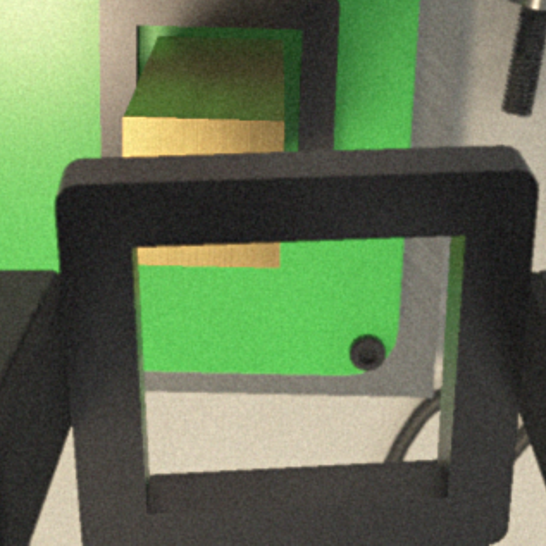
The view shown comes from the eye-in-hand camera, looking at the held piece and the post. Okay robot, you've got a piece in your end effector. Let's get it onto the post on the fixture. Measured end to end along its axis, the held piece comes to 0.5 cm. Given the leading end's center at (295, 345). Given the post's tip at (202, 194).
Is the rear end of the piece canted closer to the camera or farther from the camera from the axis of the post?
farther

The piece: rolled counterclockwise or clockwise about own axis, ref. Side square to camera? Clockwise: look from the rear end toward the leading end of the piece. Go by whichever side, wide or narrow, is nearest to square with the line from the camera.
clockwise

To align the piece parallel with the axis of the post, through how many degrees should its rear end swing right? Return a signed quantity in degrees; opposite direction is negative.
-4

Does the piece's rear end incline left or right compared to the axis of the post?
right

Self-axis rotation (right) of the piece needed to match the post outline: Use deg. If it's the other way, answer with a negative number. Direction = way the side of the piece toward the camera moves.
2

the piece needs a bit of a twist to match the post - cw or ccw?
cw

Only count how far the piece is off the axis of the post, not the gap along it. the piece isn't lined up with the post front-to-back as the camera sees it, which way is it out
forward, toward the camera
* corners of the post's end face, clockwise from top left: (123, 116), (284, 121), (279, 268), (124, 264)
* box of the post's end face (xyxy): [123, 116, 284, 268]
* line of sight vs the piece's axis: 36 degrees
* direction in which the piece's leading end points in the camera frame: [-0.08, -0.34, 0.94]
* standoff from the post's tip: 46.3 mm
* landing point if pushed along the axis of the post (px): (290, 156)
